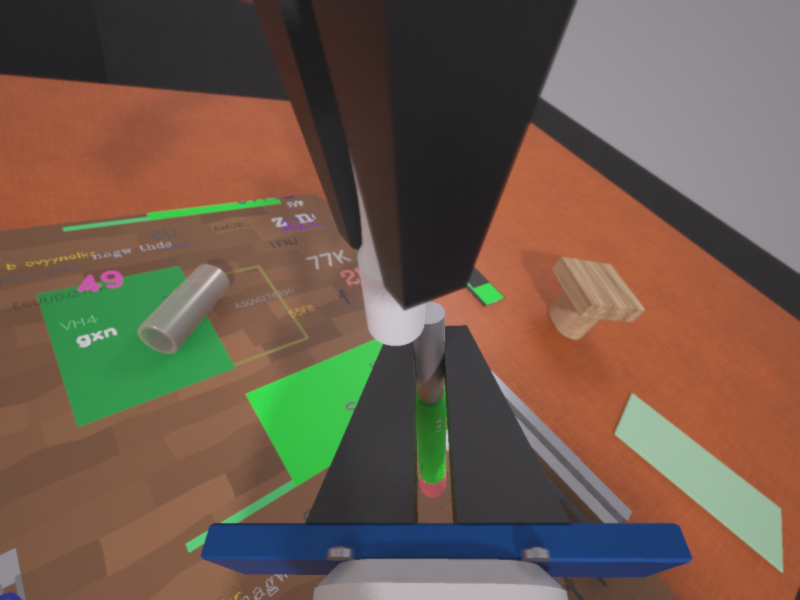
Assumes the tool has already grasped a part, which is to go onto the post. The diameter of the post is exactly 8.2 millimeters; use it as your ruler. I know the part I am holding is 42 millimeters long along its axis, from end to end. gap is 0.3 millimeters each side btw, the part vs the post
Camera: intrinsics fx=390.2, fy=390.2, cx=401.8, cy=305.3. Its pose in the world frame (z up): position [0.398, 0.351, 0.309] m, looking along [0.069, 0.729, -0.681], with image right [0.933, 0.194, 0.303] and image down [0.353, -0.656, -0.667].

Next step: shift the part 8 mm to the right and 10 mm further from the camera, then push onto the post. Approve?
Not yet. Swing the part's back end 3 degrees to the left and 12 degrees further from the camera, pivoting on its leading end. Then make that move, and guide it straight on.
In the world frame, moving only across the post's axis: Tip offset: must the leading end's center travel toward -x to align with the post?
no
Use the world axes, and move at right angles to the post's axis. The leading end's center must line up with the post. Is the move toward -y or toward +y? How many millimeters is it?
+y, 12 mm
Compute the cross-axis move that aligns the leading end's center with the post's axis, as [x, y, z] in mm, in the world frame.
[4.8, 11.6, 1.9]
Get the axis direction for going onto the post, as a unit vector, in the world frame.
[0.37, 0.00, -0.93]
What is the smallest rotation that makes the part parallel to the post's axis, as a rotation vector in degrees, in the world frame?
[-10, -5, -4]
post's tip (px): (428, 312)
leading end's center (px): (395, 321)
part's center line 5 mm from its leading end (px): (395, 308)
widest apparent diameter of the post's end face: 33 px
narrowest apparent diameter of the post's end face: 22 px
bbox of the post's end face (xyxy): [411, 301, 444, 324]
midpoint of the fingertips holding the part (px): (395, 260)
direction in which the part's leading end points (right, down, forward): [0.01, 0.60, 0.80]
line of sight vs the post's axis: 48 degrees
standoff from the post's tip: 7 mm
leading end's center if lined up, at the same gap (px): (427, 289)
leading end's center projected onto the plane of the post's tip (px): (398, 344)
